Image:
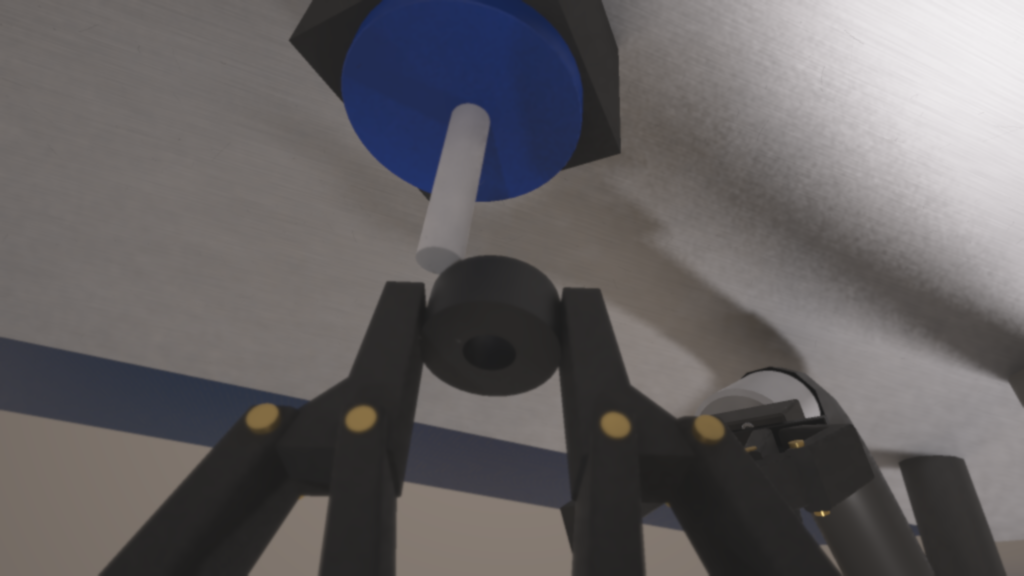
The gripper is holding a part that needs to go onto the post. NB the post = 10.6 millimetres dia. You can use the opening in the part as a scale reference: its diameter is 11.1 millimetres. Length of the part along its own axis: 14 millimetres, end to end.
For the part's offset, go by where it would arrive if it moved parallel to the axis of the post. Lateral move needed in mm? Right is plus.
-14.0 mm
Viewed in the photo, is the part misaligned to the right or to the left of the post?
Right
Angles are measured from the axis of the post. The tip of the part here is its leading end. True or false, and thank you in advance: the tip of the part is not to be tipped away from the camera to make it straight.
True
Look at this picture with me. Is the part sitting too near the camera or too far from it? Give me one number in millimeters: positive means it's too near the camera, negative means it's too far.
-5.5 mm
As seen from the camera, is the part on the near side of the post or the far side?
far
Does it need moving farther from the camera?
No.
